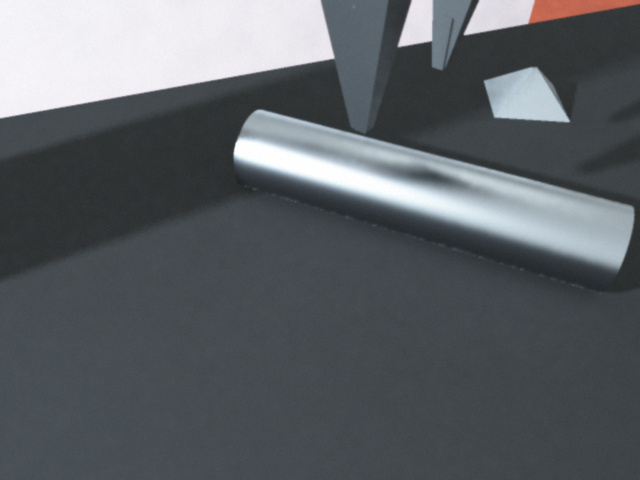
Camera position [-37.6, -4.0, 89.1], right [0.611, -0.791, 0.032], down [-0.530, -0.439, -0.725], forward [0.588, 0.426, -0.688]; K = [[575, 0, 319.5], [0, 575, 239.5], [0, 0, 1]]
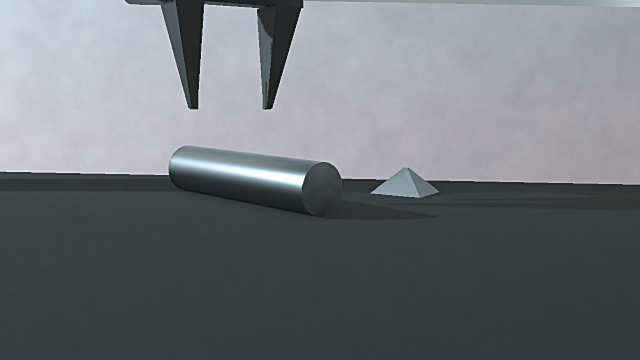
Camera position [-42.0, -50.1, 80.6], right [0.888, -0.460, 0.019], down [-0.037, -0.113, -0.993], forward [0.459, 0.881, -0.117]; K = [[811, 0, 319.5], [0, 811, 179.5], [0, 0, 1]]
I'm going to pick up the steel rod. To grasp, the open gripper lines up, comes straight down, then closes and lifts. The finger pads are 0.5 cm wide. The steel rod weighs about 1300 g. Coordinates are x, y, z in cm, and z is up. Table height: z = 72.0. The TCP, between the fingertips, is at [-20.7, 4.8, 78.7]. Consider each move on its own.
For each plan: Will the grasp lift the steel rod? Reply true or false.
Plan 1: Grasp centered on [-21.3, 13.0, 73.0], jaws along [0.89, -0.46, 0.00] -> false
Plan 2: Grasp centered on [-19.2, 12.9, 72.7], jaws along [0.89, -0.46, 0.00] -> false
